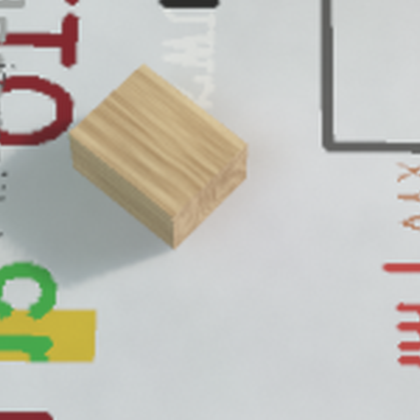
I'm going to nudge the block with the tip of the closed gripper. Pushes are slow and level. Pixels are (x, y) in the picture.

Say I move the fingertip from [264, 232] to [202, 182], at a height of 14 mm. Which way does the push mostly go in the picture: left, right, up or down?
left

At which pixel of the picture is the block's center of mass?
[158, 155]

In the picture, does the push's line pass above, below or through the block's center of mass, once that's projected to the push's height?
Through it

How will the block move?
It slides along with almost no turn.
